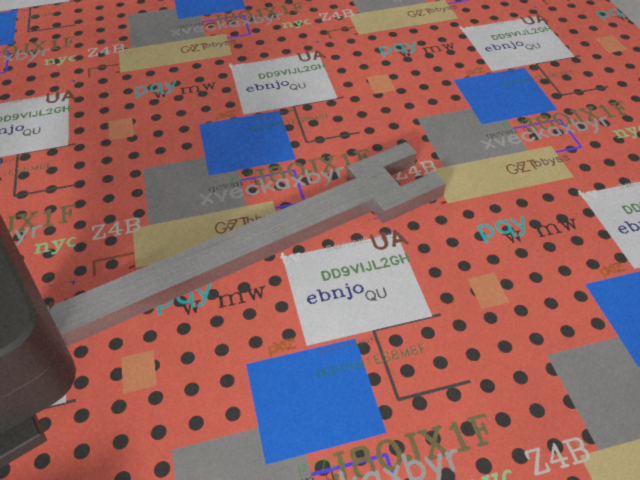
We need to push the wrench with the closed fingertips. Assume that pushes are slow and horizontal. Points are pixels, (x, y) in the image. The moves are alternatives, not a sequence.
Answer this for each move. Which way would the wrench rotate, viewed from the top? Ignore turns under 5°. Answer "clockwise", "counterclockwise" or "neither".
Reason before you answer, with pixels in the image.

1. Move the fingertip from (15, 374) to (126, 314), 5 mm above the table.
Center of mass: (275, 233)
The line of the push goes through the center of mass.
That leaves almost no lever to turn it.
Answer: neither

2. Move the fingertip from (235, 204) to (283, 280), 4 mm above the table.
Center of mass: (275, 233)
Looking along the push, its line passes 9 mm right of the center of mass.
Pushing on the right turns it counterclockwise.
Answer: counterclockwise

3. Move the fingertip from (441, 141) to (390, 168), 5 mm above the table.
Center of mass: (275, 233)
Looking along the push, its line passes 2 mm right of the center of mass.
That leaves almost no lever to turn it.
Answer: neither
